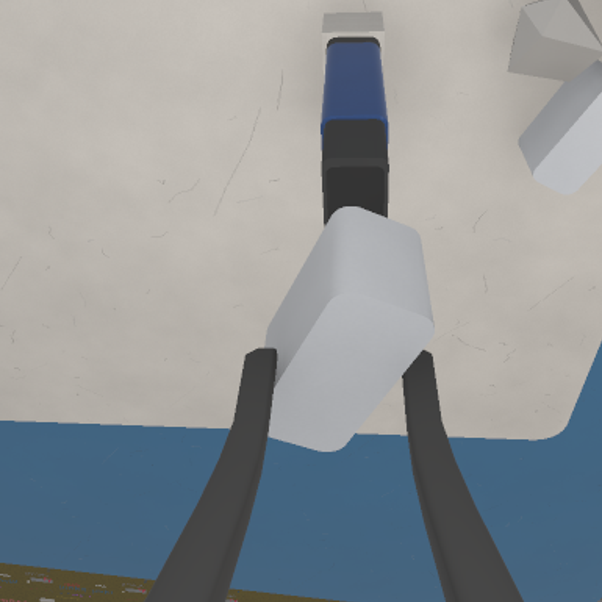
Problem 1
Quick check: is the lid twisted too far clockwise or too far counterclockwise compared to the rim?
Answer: clockwise

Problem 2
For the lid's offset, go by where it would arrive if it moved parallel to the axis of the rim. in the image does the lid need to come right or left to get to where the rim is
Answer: right

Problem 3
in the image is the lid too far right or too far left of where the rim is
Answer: too far left

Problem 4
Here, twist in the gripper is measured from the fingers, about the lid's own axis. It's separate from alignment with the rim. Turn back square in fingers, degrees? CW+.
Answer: -26°
